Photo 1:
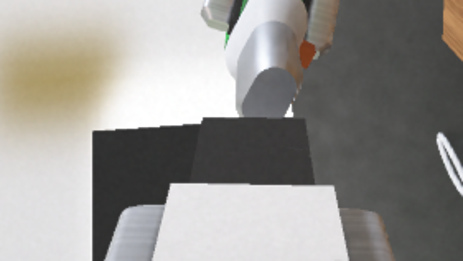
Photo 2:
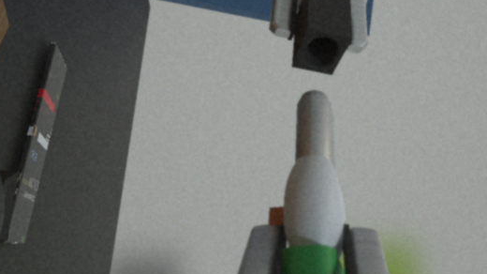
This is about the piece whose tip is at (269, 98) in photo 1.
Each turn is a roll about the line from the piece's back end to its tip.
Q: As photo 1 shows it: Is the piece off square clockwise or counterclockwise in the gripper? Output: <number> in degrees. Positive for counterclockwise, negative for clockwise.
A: -10
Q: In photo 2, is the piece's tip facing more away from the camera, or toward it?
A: away
